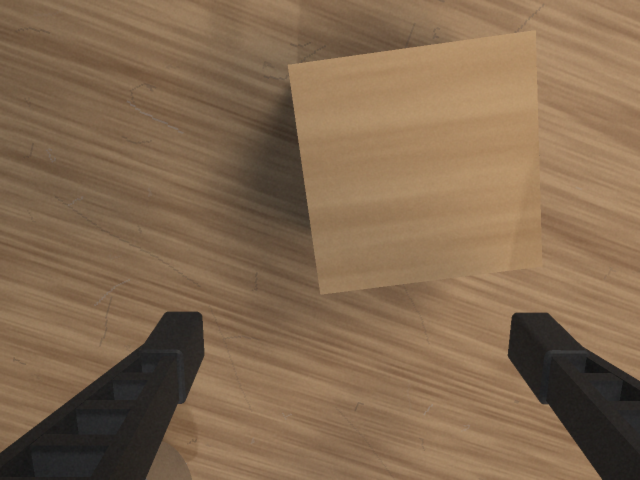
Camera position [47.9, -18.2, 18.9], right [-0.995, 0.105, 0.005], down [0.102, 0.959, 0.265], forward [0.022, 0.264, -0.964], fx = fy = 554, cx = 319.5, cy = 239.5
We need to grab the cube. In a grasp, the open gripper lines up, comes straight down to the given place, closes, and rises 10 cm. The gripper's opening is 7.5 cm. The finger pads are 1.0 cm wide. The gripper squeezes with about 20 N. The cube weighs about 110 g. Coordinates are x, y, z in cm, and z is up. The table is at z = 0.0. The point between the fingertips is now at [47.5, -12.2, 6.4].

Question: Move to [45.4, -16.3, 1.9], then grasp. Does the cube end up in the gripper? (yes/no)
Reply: yes

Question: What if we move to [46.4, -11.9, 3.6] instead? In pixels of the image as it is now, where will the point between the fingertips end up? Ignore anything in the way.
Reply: [390, 301]

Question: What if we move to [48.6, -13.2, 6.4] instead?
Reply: [307, 302]

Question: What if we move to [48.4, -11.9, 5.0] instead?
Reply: [323, 327]

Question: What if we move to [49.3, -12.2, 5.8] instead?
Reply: [286, 332]
